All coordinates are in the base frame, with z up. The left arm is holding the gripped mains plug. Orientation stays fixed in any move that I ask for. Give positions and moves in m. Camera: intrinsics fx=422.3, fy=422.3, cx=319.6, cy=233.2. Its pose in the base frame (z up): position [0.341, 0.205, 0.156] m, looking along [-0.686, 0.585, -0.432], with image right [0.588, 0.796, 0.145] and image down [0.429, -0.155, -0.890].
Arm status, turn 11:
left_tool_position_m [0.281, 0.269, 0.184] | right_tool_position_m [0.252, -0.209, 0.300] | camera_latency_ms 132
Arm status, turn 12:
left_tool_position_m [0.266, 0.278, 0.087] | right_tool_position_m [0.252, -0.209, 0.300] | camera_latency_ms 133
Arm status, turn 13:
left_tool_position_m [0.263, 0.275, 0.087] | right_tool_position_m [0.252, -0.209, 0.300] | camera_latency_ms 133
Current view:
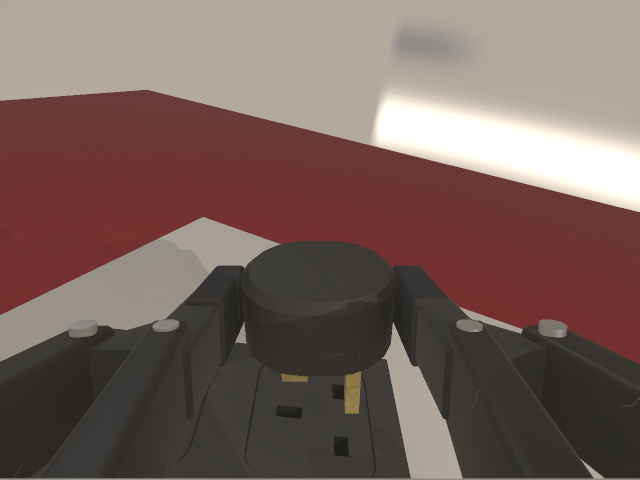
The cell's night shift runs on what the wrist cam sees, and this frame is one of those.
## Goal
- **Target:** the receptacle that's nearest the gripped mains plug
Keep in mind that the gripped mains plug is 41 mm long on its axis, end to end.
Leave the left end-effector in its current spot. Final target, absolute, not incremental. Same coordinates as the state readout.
[0.263, 0.275, 0.087]
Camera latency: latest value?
133 ms
